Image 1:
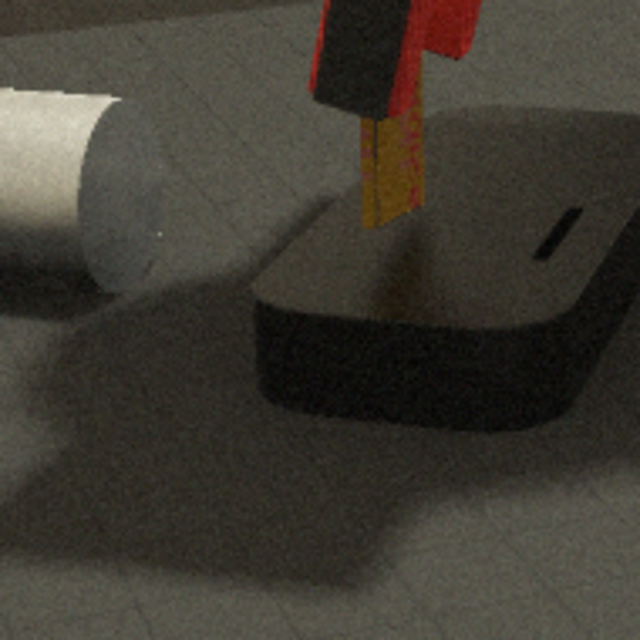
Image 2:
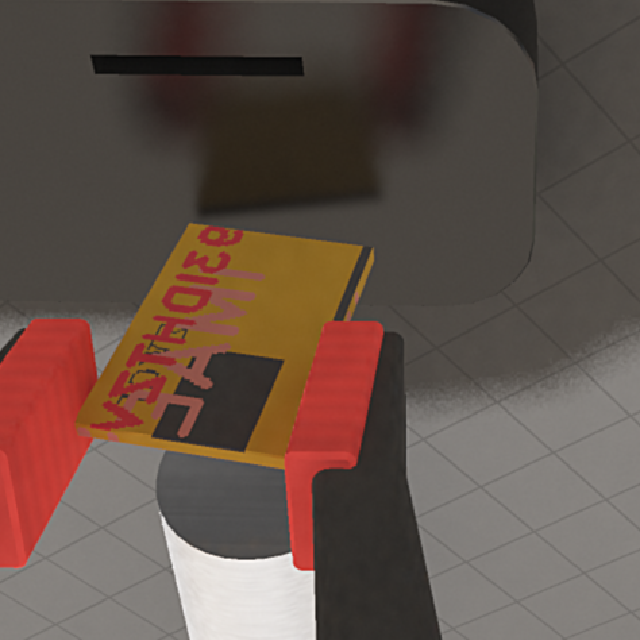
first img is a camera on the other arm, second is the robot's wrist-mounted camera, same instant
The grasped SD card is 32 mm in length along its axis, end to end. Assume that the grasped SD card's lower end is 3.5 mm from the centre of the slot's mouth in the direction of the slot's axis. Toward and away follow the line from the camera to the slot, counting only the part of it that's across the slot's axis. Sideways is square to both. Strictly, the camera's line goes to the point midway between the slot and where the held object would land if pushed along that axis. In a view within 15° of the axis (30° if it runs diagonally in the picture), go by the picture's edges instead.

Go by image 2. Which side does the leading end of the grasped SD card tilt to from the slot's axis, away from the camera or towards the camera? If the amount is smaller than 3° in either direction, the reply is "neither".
Towards
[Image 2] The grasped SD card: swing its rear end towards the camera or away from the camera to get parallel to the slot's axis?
Towards
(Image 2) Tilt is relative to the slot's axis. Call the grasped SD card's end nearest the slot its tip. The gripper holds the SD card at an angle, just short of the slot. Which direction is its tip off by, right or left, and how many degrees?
Right, 8.6 degrees
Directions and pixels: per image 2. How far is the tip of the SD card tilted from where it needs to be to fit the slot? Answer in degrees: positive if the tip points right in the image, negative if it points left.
+8.6°
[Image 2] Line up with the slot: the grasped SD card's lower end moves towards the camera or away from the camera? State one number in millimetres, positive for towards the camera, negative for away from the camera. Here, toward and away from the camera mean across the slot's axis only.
19.4
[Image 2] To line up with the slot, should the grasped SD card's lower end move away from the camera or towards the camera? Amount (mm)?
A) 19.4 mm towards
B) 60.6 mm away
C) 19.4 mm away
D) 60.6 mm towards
A
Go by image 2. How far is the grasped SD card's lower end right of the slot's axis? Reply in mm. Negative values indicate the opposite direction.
15.7
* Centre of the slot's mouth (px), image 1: [558, 233]
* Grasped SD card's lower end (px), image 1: [394, 216]
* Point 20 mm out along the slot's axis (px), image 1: [559, 104]
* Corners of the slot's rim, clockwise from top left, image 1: [568, 206], [585, 208], [547, 261], [529, 260]
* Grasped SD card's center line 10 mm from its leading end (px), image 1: [393, 149]
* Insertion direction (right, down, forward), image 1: [0.03, 0.89, 0.45]
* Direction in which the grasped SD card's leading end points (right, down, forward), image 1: [0.01, 0.96, 0.29]
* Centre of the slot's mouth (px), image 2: [197, 65]
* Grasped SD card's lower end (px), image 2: [281, 240]
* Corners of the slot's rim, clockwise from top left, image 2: [89, 54], [302, 57], [304, 76], [94, 74]
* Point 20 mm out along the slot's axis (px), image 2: [154, 171]
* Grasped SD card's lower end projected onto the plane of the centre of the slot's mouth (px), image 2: [286, 222]
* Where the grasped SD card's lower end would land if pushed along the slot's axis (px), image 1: [394, 238]
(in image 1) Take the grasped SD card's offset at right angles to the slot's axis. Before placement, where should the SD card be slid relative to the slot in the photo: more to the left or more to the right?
It should be slid more to the right.
